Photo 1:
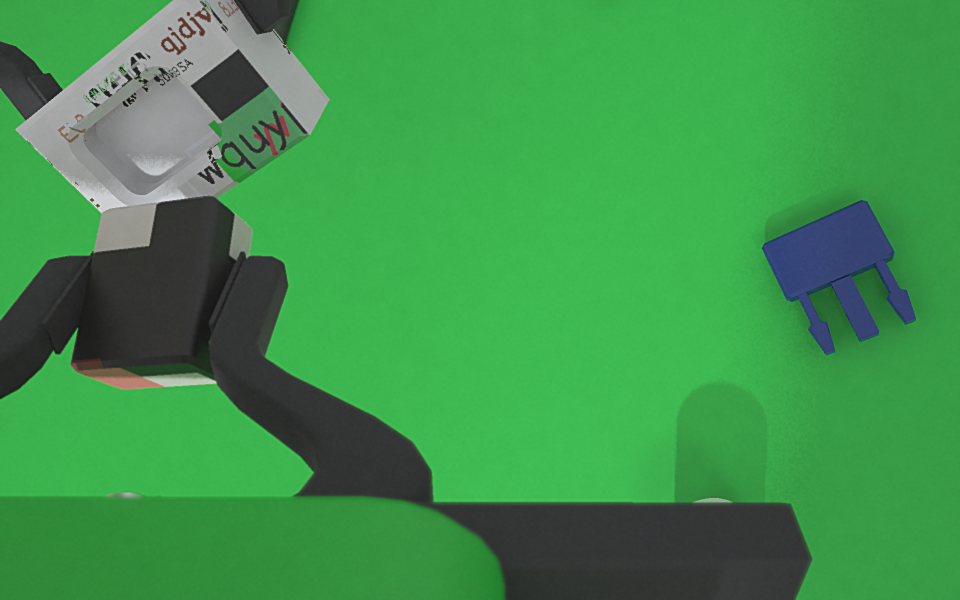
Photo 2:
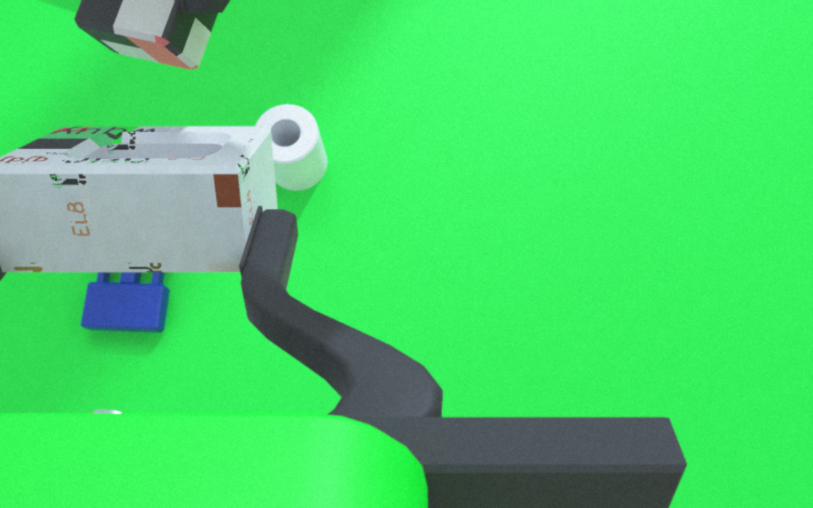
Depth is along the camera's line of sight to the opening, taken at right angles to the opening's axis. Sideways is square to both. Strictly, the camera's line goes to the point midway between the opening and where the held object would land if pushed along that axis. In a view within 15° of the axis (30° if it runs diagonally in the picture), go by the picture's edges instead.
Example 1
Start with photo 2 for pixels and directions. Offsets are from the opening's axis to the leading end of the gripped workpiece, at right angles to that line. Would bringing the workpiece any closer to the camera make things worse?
No

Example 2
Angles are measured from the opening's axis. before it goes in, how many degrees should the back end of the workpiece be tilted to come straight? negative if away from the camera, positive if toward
+22°

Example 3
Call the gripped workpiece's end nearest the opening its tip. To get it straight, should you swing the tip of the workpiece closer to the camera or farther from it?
farther

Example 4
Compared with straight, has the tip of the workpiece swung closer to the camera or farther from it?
closer

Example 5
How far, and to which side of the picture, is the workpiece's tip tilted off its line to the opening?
27° to the left

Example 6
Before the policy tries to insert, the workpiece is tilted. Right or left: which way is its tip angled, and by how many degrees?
Left, 27 degrees

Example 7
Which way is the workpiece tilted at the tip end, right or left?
Left
